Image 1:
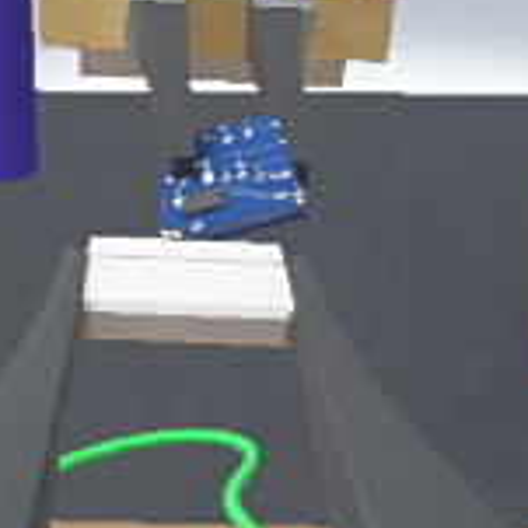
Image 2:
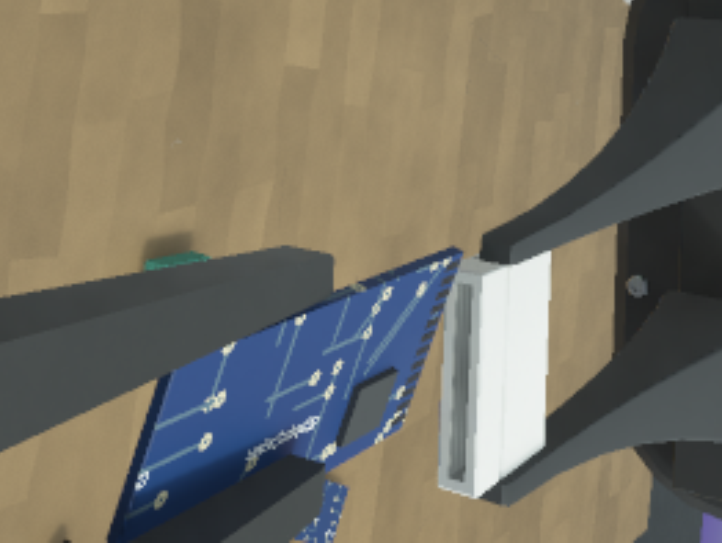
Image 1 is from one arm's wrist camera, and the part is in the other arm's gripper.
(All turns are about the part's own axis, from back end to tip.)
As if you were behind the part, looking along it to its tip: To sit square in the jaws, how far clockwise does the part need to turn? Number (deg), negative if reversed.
-18
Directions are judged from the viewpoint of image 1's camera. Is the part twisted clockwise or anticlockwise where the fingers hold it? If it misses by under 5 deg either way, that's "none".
anticlockwise
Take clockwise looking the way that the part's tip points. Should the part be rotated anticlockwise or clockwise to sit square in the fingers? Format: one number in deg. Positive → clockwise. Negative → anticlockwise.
-18
